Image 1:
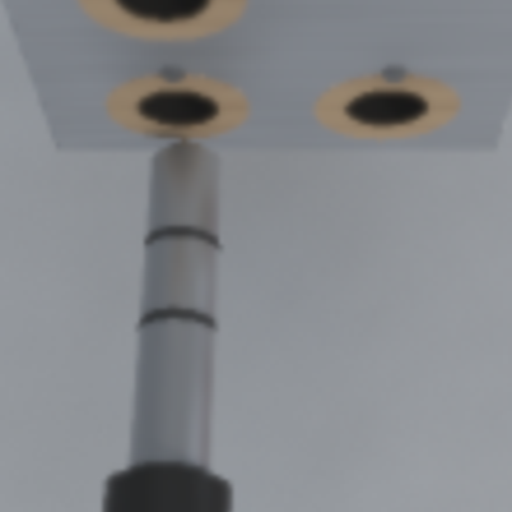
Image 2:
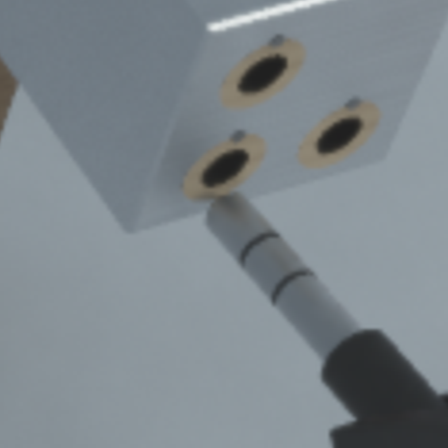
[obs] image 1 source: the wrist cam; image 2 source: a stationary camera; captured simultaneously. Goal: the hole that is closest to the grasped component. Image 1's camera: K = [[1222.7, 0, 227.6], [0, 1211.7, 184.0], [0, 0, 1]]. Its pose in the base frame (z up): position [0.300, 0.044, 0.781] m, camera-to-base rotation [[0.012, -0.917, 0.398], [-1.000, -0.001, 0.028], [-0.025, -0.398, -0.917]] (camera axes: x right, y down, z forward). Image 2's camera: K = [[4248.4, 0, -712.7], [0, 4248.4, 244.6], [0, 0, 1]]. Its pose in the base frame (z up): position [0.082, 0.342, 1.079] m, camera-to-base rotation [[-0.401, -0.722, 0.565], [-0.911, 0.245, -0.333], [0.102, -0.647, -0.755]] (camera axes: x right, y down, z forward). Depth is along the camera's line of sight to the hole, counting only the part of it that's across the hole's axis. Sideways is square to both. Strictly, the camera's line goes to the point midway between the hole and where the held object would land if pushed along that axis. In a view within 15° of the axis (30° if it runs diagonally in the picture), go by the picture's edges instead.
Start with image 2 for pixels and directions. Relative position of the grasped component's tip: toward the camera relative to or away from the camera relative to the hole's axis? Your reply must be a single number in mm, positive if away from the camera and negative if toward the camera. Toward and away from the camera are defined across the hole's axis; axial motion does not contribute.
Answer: +5

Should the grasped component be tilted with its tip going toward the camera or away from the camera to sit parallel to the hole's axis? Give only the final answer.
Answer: Toward

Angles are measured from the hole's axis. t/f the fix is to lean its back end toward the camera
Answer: false

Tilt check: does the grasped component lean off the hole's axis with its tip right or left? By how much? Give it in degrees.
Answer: Left, 4°

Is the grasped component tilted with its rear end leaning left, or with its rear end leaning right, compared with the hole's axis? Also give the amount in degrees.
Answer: Right, 4°
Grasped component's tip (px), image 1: [187, 155]
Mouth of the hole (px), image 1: [177, 108]
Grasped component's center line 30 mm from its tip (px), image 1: [168, 486]
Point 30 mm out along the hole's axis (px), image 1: [166, 463]
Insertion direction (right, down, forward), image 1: [0.01, -0.92, 0.40]
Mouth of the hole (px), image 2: [224, 167]
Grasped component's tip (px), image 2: [222, 207]
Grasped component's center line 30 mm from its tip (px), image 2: [354, 358]
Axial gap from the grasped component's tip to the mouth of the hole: 2 mm
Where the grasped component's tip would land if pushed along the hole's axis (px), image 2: [215, 197]
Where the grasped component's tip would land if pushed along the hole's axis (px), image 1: [188, 138]
